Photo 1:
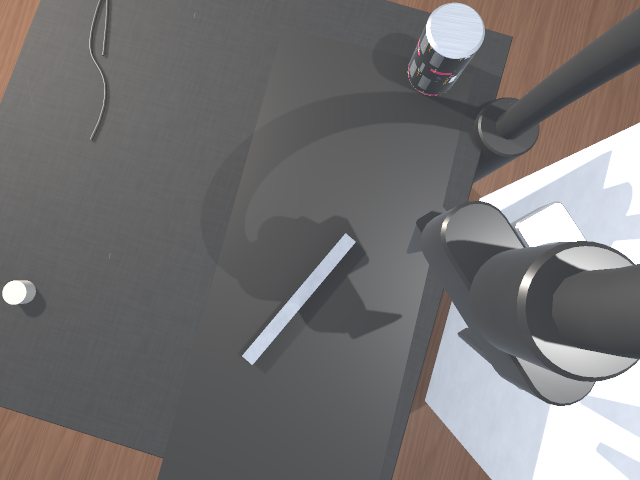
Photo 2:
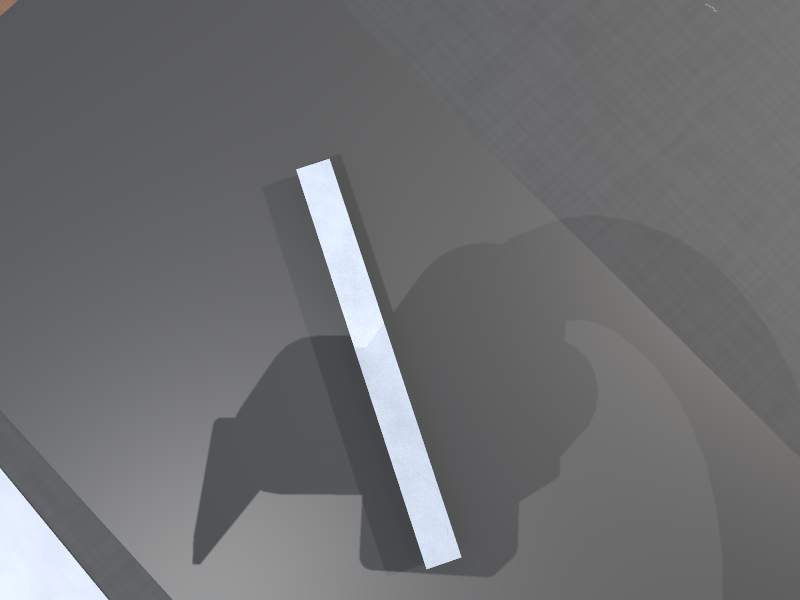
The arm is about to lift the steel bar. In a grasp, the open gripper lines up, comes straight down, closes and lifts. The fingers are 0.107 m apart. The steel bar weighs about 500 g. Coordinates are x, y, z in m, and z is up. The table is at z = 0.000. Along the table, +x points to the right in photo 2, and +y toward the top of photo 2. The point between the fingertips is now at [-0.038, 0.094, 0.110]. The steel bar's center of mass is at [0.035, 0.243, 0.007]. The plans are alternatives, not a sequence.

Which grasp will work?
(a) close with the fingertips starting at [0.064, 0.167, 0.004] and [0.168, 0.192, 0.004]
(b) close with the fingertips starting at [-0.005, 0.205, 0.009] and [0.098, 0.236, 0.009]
(b)
